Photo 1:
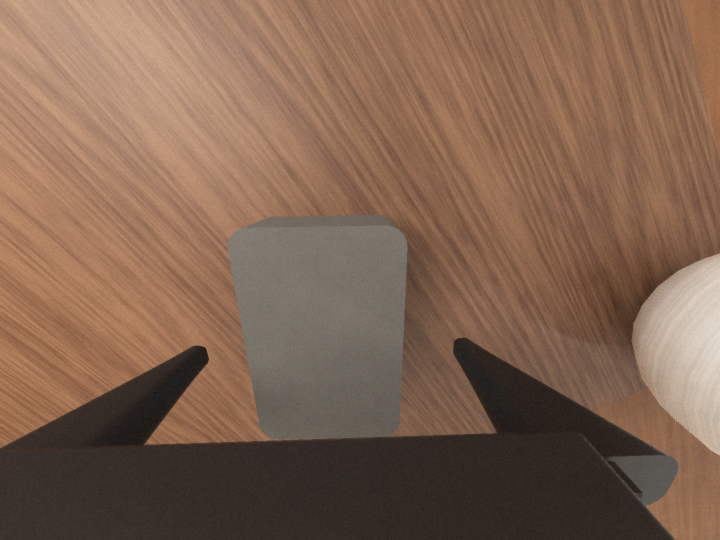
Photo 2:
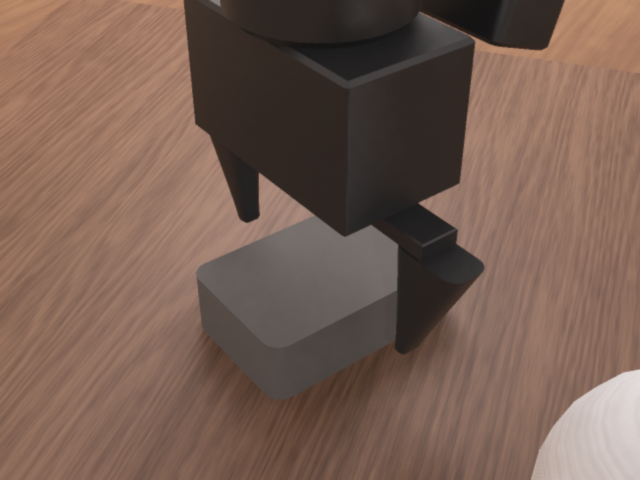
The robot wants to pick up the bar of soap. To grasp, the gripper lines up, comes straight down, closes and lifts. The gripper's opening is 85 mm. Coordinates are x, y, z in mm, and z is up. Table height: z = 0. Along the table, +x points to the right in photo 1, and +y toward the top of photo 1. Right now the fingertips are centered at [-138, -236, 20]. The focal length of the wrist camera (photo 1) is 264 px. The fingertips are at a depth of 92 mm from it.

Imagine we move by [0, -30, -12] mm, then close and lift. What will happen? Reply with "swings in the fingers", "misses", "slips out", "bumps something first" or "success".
success

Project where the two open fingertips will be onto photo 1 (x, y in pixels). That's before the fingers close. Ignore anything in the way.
[236, 396] and [436, 390]

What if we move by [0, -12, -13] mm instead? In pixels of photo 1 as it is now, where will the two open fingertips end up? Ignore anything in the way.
[229, 359] and [439, 352]

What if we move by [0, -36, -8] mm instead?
[233, 415] and [437, 408]

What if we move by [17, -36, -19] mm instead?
[281, 395] and [467, 389]
